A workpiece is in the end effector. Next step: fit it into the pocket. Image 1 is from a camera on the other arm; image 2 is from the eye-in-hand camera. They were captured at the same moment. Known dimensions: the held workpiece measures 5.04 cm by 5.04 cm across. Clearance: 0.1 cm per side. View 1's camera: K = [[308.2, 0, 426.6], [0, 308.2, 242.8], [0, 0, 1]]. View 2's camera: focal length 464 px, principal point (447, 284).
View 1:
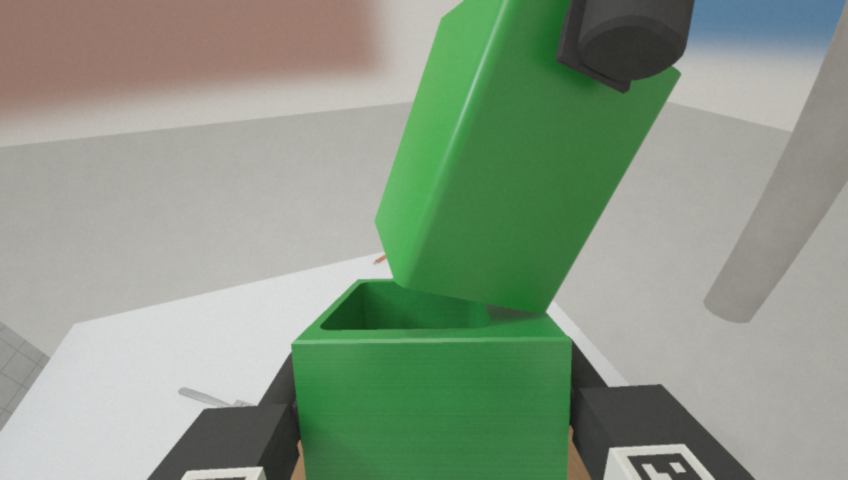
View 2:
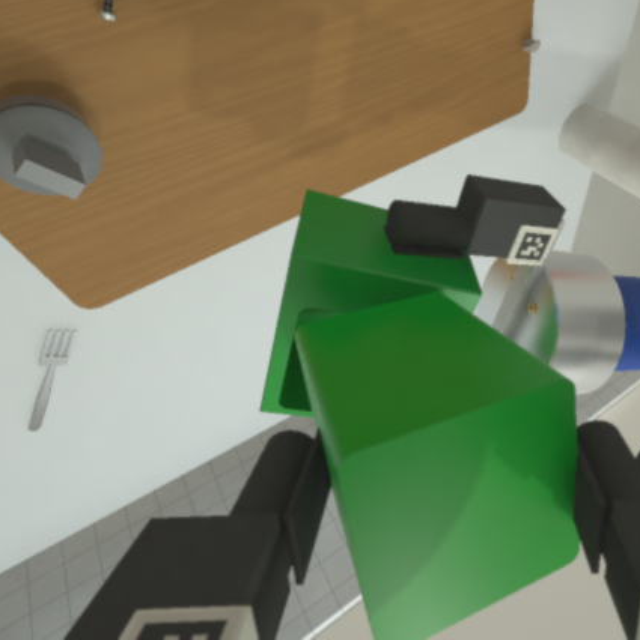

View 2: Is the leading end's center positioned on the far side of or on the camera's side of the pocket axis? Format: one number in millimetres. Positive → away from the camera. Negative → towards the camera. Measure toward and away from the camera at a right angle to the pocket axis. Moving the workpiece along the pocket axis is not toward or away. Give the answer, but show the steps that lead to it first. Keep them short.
View 2: leading end at (384, 375), pocket at (359, 371)
View 1: leading end at (451, 261), pocket at (411, 299)
Let g be the gap along the axis, d the offset away from view 2's camera, and s the offset to the right in view 2
s ≈ 9.0 mm
In view 2 it looks 1.8 mm out along the axis: 0.72 g + 0.69 d - 0.02 s = 1.8
In view 1 it looks 14.2 mm across the axis (right is positive): -0.99 d + 0.14 s = 14.2
Solving: g = 15.3 mm, d = -13.1 mm
Final answer: -13.1
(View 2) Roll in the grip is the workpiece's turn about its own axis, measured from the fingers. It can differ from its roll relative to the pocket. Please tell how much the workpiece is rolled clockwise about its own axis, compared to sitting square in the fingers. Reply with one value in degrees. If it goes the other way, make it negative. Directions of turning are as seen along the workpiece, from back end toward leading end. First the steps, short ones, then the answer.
Across its leading end, its midline runs from (309, 398) to (452, 355)
Square in the fingers, that would run from (308, 391) to (452, 361)
So it's rolled about 5° counterclockwise
Final answer: -5
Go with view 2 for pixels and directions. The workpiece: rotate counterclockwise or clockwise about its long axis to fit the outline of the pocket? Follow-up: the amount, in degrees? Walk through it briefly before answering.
Across its leading end, its midline runs from (309, 398) to (452, 355)
Matched to the pocket, that would run from (308, 372) to (450, 379)
So it's rolled about 21° counterclockwise
Final answer: 21 degrees clockwise
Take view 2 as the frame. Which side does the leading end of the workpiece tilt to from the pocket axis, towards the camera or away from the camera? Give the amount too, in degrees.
21 degrees away
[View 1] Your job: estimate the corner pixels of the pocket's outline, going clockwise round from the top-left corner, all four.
(361, 281), (475, 279), (493, 328), (314, 330)
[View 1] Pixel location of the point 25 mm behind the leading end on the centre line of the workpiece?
(480, 194)
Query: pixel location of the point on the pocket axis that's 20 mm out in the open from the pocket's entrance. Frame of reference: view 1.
(409, 246)
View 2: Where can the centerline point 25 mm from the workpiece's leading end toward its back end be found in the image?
(408, 411)
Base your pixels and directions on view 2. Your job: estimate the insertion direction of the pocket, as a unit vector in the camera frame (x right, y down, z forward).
[-0.14, -0.58, 0.80]
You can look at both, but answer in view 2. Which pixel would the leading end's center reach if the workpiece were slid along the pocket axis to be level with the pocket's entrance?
(383, 344)
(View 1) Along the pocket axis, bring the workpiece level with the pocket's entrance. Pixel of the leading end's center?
(452, 303)
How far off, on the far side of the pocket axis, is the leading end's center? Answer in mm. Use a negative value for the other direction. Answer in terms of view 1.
-6.1
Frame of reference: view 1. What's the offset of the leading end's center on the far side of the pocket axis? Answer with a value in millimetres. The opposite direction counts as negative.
-6.1
